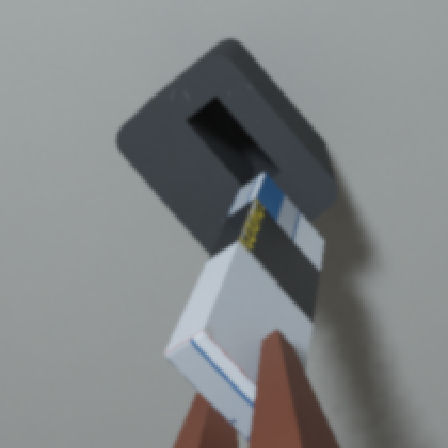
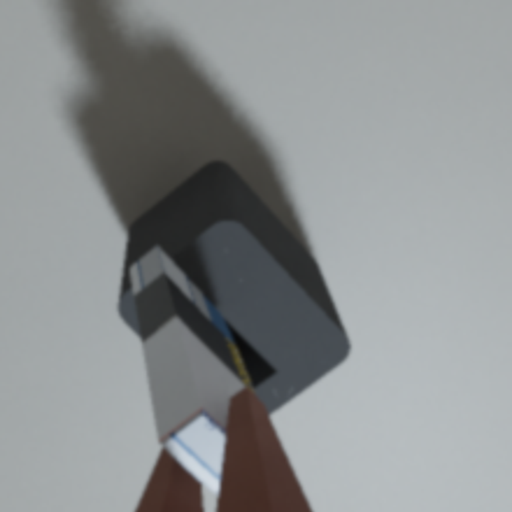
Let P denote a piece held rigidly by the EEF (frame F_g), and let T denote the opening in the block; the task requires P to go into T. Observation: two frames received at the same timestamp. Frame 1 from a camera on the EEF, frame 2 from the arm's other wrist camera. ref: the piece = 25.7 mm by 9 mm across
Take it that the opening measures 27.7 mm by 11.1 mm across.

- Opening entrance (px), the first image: (233, 146)
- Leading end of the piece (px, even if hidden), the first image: (282, 215)
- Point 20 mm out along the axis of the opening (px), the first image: (228, 163)
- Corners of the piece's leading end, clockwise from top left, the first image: (242, 190), (265, 174), (321, 239), (298, 254)
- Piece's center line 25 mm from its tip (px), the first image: (272, 252)
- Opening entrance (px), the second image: (228, 351)
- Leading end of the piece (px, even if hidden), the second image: (176, 291)
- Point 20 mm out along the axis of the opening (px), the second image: (233, 389)
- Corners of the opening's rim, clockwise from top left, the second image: (178, 328), (210, 304), (277, 371), (245, 395)
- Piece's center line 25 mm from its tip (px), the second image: (187, 329)
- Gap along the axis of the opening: 2.4 mm
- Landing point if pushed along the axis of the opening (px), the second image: (176, 287)
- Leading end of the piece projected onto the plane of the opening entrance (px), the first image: (282, 212)
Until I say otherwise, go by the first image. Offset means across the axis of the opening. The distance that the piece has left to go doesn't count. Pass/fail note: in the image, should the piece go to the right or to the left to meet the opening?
To the left
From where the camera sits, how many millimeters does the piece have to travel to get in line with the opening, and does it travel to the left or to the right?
13.4 mm, to the left
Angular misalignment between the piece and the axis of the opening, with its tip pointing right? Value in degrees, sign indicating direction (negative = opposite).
5
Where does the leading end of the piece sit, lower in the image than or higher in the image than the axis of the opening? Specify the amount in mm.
19.1 mm lower
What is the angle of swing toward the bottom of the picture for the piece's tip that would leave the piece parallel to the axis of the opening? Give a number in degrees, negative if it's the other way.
4
